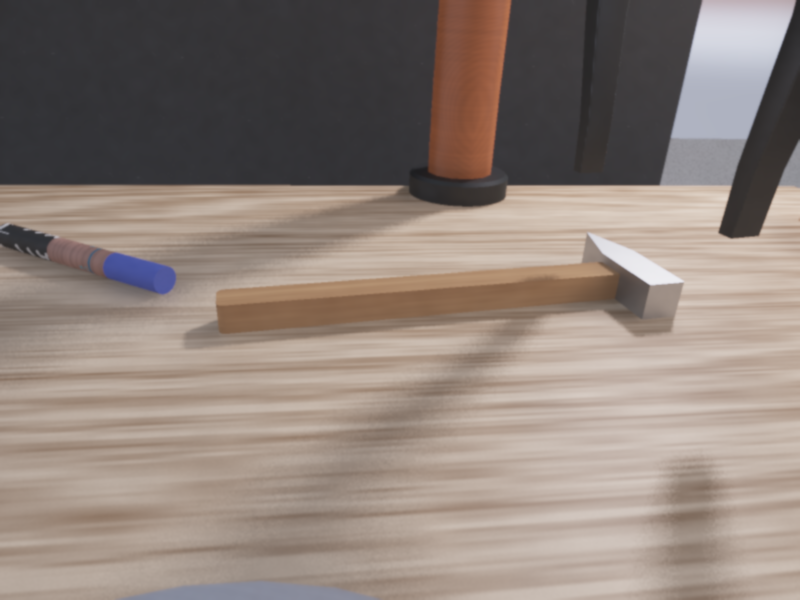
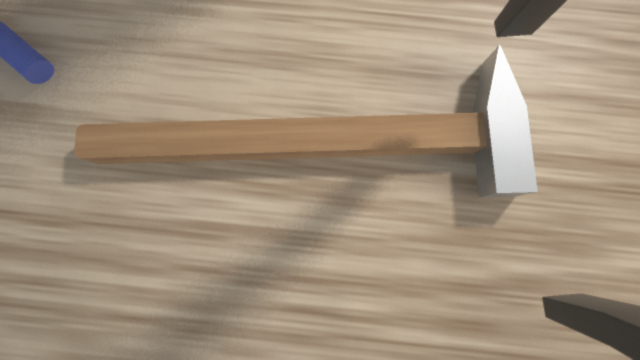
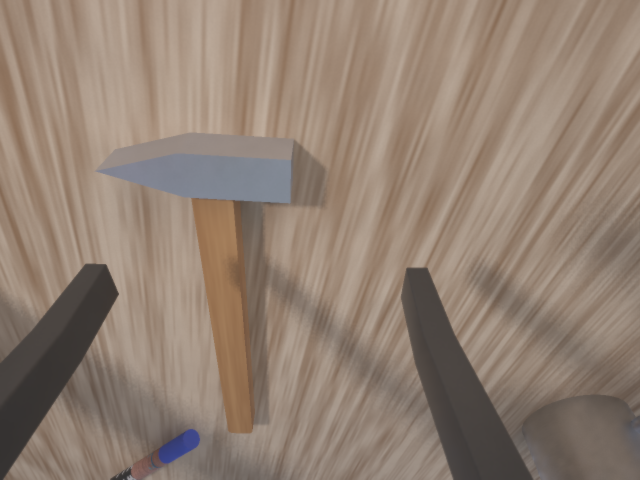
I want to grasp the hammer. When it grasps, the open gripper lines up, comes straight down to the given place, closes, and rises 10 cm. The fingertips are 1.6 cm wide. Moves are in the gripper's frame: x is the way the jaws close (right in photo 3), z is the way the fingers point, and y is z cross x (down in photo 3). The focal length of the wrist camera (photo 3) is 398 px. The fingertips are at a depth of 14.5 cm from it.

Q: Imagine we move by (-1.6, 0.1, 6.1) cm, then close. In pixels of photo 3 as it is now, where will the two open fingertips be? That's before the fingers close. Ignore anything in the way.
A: (132, 194) and (349, 197)

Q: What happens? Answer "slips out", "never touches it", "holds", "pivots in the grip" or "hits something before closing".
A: holds
